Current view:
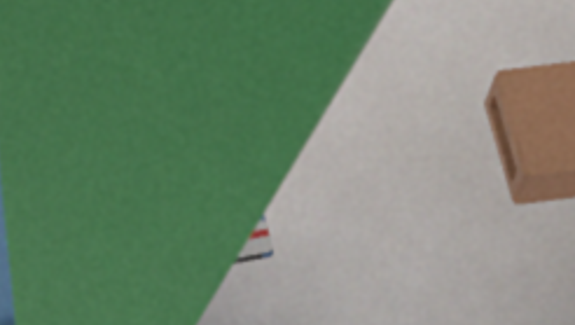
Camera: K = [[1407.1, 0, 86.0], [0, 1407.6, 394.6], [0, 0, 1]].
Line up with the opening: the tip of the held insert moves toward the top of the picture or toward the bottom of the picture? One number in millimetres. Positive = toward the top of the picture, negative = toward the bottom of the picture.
4.7
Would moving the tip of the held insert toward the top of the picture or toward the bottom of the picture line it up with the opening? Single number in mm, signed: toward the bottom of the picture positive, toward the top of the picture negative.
-4.7
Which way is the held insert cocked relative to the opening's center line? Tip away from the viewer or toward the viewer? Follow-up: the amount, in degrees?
2° toward
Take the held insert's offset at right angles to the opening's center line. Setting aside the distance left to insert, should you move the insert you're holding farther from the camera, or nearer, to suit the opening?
Nearer
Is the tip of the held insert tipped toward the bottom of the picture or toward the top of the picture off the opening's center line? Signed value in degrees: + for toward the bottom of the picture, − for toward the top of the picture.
-4
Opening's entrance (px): (502, 138)
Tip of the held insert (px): (264, 218)
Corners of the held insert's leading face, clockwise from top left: (255, 179), (274, 250), (273, 257), (255, 186)
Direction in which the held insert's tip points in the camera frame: [0.98, -0.18, -0.01]
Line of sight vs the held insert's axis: 82°
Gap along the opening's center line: 22.7 mm
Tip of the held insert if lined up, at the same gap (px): (261, 167)
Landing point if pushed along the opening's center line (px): (502, 188)
